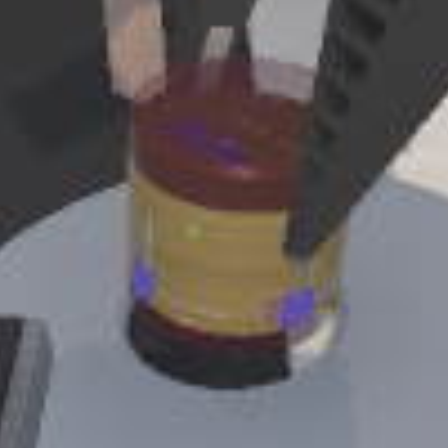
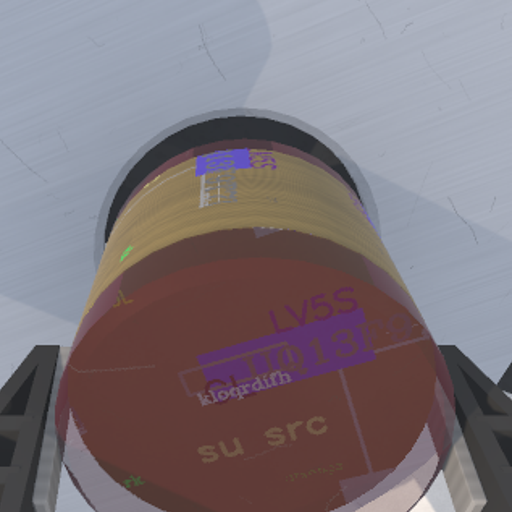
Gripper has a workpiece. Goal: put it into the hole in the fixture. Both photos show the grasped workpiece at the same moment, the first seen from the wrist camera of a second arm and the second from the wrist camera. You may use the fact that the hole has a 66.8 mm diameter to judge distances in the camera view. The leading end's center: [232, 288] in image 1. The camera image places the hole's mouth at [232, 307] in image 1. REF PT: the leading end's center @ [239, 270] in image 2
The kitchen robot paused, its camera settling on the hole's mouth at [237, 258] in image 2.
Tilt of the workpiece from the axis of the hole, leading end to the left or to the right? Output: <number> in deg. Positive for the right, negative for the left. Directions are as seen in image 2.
+4

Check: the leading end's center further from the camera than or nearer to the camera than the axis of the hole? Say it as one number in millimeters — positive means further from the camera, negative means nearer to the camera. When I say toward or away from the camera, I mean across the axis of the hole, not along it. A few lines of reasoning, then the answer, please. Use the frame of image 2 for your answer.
Image 2: leading end at [239, 270], hole at [237, 258]
Image 1: leading end at [232, 288], hole at [232, 307]
Let g be the gap along the axis, d the offset away from image 2's camera, and s the offset to the right in image 2
s ≈ -0.1 mm
In image 2 it looks 2.9 mm out along the axis: 0.33 g + 0.94 d = 2.9
In image 1 it looks 5.9 mm out along the axis: 0.76 g + 0.38 d + 0.53 s = 5.9
Solving: g = 7.6 mm, d = 0.4 mm
Final answer: +0.4

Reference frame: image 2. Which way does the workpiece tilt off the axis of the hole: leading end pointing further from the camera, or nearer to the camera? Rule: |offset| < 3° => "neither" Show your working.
If it were straight, the workpiece would be seen about 21° from end-on
It's seen about 26° from end-on
Its back end leans 26 - 21 = 5° further from the camera, so its leading end points nearer to the camera
Final answer: nearer
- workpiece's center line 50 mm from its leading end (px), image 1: [243, 148]
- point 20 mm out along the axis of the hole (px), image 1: [229, 256]
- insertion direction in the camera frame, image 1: [0.00, 0.75, 0.66]
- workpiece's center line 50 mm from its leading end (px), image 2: [248, 396]
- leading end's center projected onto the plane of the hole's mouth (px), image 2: [237, 260]
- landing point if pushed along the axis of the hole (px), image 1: [233, 307]

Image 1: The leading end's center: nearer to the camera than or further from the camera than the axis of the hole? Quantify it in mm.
further, 0.2 mm
